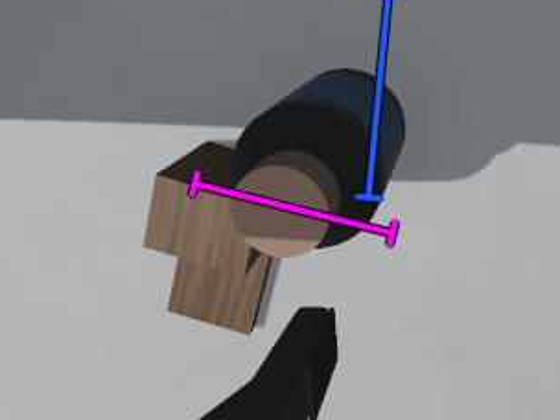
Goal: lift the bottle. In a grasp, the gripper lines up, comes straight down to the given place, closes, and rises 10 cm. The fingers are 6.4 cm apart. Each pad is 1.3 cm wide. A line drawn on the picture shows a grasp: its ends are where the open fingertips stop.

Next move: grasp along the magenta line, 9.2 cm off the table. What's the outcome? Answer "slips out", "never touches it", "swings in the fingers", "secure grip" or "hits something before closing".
secure grip
